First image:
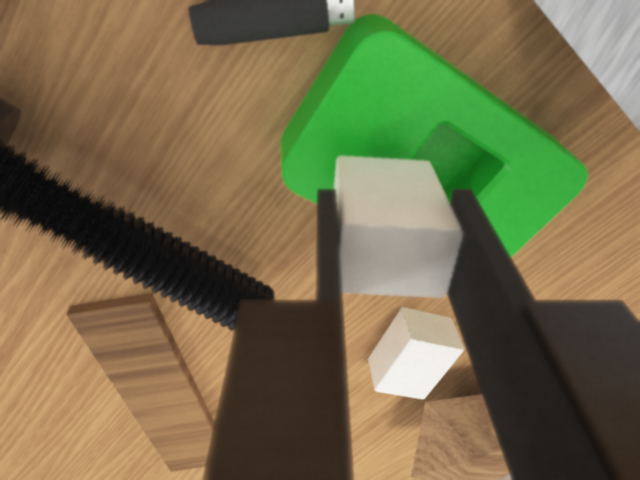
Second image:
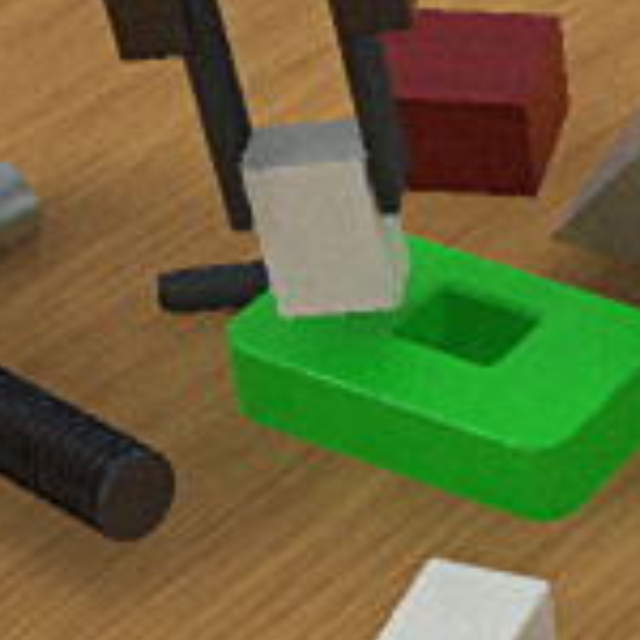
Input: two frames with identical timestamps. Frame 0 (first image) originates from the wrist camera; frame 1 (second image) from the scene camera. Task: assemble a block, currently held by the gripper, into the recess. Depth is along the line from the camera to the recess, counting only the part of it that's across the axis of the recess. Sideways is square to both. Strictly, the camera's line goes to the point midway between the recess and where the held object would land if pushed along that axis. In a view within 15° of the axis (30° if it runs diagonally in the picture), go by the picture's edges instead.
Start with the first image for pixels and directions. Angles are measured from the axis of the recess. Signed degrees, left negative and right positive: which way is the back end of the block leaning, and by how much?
-2°
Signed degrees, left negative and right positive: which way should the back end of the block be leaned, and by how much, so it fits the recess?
+2°
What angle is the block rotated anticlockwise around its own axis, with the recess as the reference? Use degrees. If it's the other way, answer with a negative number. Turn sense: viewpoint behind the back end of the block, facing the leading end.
29
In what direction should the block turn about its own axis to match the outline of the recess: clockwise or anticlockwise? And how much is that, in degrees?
clockwise, 29°
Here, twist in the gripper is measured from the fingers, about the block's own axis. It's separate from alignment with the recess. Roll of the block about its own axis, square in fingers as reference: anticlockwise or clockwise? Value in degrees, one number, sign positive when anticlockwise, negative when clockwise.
-3
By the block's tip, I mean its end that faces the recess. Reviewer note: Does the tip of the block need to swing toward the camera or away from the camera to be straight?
The tip needs to swing 6° toward the camera.
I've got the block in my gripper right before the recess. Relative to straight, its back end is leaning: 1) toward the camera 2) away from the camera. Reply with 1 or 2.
1
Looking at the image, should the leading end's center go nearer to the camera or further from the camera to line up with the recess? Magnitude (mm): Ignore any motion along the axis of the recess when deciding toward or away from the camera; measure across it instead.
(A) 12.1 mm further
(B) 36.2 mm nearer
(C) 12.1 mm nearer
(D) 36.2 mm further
A
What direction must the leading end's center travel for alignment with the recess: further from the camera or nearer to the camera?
further
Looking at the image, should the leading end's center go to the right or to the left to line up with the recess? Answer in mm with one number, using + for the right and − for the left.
20.3
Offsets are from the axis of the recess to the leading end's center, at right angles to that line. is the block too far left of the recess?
yes
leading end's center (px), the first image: (379, 188)
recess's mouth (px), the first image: (454, 171)
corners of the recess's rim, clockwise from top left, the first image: (442, 123), (509, 166), (464, 214), (398, 177)
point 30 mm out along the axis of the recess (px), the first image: (492, 232)
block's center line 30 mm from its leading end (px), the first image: (394, 251)
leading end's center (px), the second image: (345, 290)
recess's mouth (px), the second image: (464, 321)
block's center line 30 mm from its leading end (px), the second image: (312, 161)
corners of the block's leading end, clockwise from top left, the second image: (293, 272), (410, 262), (398, 308), (279, 318)
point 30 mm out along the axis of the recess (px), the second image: (447, 200)
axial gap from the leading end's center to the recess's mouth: 8.8 mm
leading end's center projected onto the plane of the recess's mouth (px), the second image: (351, 325)
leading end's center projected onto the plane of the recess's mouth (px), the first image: (374, 173)
